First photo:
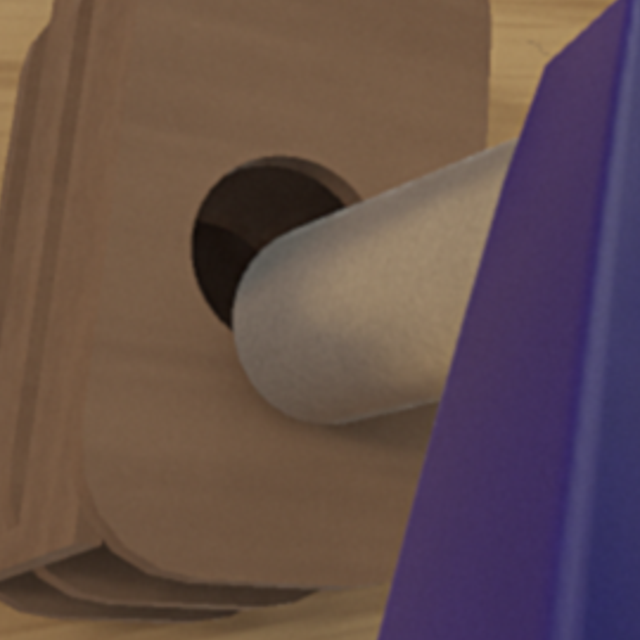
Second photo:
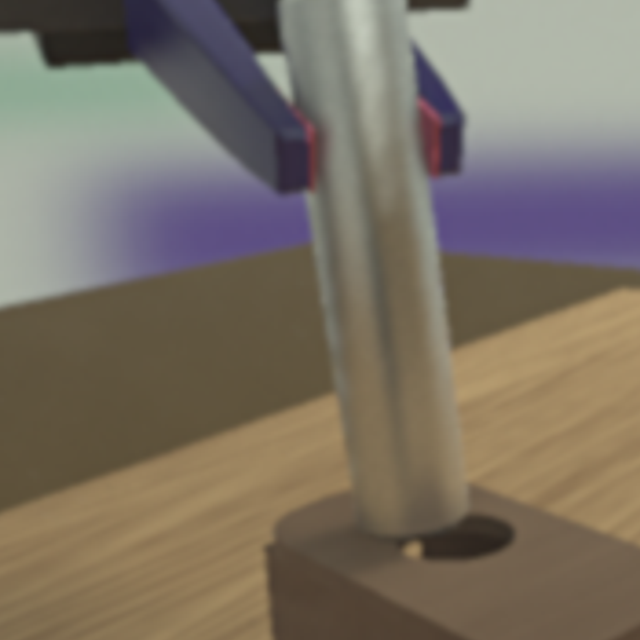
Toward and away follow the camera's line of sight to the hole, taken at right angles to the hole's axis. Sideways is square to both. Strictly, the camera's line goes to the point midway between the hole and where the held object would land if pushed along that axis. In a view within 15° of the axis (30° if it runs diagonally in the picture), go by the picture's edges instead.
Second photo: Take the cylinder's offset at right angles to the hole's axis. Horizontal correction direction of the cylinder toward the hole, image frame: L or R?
R

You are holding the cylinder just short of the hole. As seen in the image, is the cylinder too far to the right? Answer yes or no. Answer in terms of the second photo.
No

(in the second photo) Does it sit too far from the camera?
Yes.

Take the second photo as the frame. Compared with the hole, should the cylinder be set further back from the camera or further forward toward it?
Further forward

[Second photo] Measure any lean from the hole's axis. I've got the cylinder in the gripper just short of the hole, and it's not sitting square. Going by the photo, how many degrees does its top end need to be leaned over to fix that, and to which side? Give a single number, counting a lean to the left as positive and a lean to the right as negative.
-4°

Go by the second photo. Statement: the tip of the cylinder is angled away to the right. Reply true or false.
true

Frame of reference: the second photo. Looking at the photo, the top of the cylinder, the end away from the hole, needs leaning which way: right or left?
right
